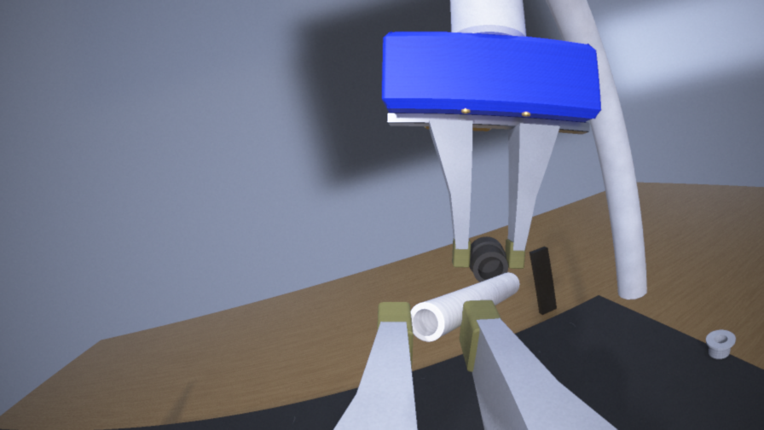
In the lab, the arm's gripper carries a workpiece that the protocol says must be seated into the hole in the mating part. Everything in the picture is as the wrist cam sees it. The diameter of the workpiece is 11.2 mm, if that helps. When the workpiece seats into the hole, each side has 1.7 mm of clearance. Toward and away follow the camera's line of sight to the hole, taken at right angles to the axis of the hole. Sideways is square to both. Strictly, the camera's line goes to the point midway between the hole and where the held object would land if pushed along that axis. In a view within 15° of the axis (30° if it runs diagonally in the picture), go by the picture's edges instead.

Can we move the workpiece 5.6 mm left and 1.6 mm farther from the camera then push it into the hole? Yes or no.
No. Tilt the workpiece's rear end 18 deg right and 27 deg farther from the camera, pivoting on its tip. Then make that move, and push it straight in.
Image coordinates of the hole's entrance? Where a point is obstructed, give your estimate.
(490, 268)
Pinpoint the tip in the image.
(508, 284)
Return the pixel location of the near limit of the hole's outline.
(486, 257)
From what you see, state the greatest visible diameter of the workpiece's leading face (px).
23
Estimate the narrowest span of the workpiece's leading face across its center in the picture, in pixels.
22
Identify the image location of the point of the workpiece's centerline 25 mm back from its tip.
(493, 291)
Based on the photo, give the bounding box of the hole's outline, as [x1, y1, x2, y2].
[478, 256, 503, 280]
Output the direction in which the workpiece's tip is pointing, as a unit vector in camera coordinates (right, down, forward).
[0.57, 0.04, 0.82]
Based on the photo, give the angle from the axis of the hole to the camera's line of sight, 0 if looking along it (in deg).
24
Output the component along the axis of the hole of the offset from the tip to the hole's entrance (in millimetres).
28.6
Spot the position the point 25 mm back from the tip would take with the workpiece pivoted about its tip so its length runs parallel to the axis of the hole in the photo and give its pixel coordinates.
(519, 308)
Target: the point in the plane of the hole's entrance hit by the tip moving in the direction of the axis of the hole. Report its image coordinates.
(498, 262)
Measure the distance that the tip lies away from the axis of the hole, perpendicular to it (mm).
5.9
